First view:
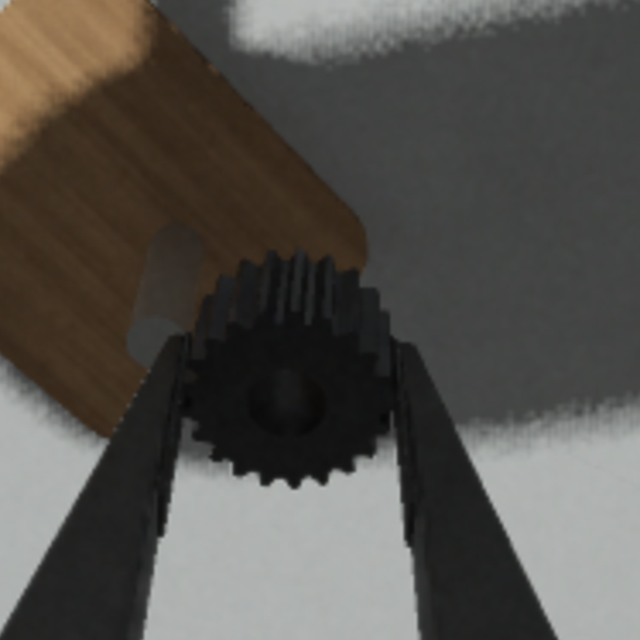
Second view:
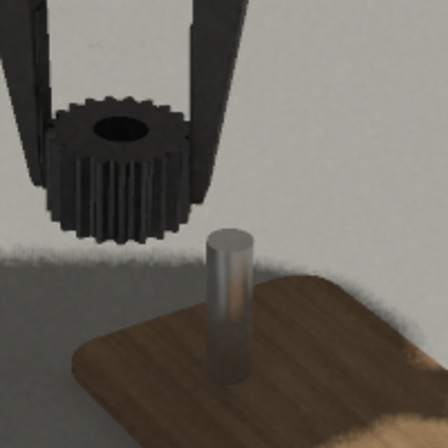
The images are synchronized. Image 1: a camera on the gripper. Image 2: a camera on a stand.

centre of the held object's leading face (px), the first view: (293, 336)
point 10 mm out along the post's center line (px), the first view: (149, 380)
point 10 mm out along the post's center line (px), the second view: (231, 195)
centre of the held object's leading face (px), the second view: (119, 208)
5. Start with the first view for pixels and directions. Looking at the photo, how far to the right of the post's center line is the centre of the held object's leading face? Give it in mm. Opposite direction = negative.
19
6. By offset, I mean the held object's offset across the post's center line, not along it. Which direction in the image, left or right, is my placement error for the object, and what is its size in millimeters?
Right, 19 mm
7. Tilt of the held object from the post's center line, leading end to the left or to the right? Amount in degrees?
right, 2.0°
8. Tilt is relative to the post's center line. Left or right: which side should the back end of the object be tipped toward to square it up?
Right
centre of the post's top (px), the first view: (157, 343)
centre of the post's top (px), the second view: (230, 240)
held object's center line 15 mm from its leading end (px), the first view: (287, 396)
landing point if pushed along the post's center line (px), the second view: (120, 247)
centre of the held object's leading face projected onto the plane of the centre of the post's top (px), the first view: (294, 306)
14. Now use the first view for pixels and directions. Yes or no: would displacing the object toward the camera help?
No
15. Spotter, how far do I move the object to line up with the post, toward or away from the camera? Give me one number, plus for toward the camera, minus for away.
-9 mm
